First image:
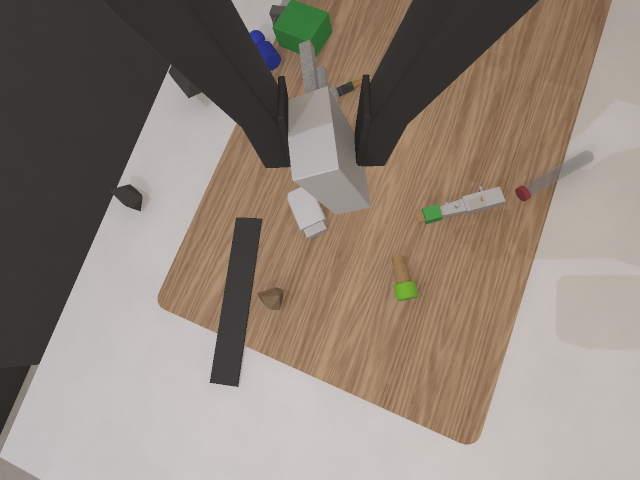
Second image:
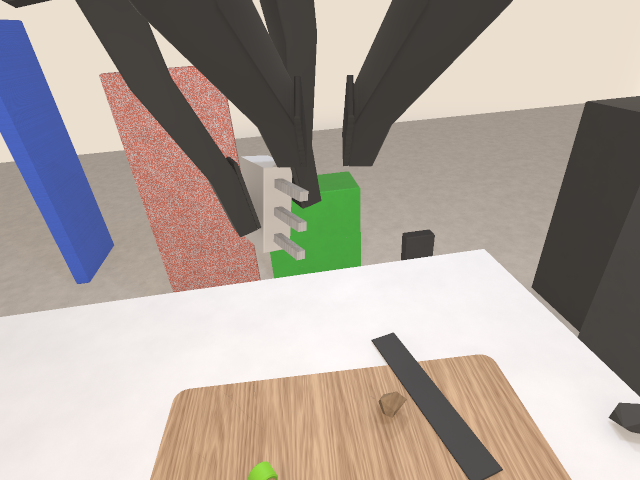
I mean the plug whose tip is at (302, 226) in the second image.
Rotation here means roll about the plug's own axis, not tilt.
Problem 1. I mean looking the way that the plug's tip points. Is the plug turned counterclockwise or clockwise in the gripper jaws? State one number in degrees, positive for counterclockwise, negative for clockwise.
19

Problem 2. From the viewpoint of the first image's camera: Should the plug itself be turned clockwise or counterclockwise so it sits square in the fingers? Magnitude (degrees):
clockwise, 19°

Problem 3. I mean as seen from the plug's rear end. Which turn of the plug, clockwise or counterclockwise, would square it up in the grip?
clockwise
